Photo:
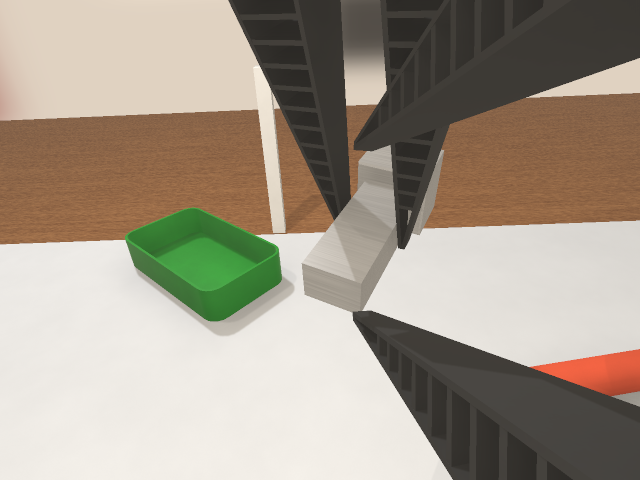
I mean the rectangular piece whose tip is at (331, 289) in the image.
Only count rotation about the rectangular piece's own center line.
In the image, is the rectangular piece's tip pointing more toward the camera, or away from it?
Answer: Toward
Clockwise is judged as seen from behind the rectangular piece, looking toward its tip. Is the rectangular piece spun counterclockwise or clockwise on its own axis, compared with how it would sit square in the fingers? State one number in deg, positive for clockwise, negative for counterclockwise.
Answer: -5
